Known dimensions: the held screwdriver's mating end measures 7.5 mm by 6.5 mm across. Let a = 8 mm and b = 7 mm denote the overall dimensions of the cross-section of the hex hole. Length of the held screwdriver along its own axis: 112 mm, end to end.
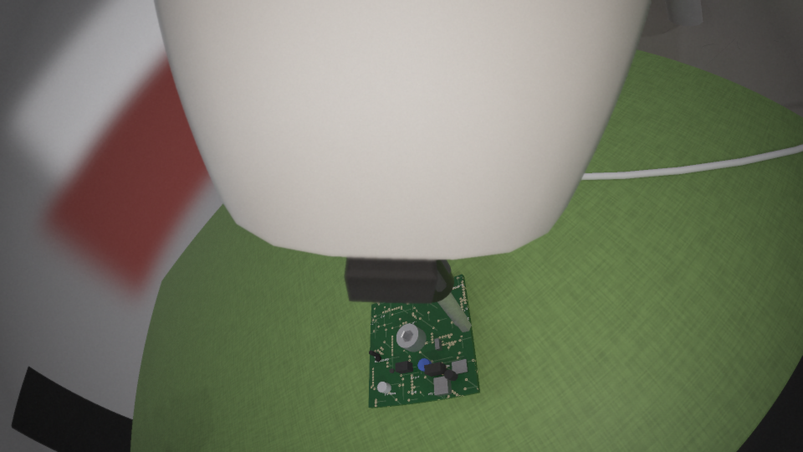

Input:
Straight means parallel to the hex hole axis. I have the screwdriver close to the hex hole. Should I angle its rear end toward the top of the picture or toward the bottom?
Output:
Bottom

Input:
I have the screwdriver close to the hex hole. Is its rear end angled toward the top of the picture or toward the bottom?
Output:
Top

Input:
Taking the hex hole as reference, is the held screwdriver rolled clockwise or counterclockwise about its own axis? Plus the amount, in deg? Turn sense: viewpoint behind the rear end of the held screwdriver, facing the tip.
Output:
1 deg clockwise

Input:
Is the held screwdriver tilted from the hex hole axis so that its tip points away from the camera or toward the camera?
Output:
away

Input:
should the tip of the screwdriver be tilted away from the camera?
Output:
no

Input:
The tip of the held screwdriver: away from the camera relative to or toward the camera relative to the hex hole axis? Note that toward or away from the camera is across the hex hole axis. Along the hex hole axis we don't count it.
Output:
toward

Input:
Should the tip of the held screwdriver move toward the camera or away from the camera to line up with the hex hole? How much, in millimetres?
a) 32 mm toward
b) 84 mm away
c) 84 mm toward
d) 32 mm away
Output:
d

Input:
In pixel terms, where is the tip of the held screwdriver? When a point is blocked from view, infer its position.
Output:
(465, 326)

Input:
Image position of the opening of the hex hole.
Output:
(407, 335)

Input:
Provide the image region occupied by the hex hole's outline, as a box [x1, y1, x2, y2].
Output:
[401, 329, 412, 341]

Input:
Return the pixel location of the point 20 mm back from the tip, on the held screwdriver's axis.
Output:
(455, 313)

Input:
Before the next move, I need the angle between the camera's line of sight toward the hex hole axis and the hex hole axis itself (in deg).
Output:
37

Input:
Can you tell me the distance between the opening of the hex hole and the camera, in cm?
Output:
19.6 cm

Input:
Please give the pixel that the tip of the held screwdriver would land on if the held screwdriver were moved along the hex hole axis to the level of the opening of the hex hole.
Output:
(466, 327)

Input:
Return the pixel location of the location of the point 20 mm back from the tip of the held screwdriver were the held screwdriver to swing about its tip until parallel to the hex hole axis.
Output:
(450, 314)
